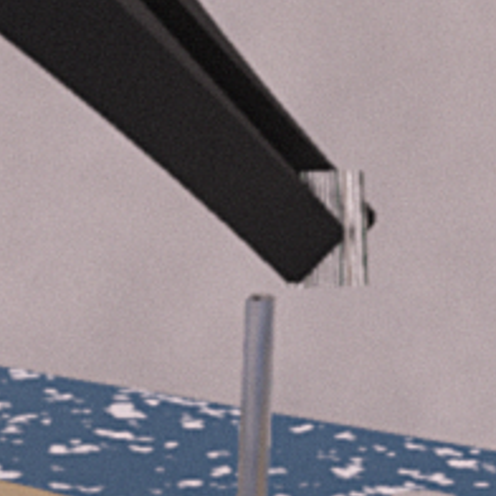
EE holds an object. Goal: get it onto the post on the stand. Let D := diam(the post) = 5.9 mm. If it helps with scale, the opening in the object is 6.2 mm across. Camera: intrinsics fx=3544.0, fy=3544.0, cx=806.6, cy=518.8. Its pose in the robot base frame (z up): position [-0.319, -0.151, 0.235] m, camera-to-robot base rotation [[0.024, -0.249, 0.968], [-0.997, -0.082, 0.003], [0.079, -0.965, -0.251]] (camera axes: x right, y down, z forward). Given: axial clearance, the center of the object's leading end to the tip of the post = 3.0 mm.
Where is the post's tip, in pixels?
x=260, y=293

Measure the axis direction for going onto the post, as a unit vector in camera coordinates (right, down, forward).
[-0.08, 0.96, 0.25]

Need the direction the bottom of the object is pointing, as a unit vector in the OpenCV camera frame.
[0.03, 0.99, 0.10]

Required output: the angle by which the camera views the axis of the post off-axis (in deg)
79°

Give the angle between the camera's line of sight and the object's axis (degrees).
88°

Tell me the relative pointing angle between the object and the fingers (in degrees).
42°

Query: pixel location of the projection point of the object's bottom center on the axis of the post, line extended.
x=261, y=277

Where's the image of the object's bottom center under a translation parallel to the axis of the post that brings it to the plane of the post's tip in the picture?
x=326, y=301

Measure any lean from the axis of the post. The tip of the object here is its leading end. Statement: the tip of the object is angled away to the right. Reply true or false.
true

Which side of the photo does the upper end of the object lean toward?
The left.

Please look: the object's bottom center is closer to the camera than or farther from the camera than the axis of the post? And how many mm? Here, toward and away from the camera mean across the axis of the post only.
Unclear from this view: somewhere between 12 mm closer and 1 mm closer. A closer look or another angle would help.

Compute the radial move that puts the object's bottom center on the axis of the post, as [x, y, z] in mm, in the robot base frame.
[3.0, 12.9, 0.0]

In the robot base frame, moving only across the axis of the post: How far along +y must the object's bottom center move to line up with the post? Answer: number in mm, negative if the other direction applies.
+13

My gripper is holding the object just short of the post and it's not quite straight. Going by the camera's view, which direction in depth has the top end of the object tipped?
Away from the camera

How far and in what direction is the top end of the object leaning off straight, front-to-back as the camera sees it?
10° away from the camera

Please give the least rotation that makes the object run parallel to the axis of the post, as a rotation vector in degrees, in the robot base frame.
[7, -9, 0]
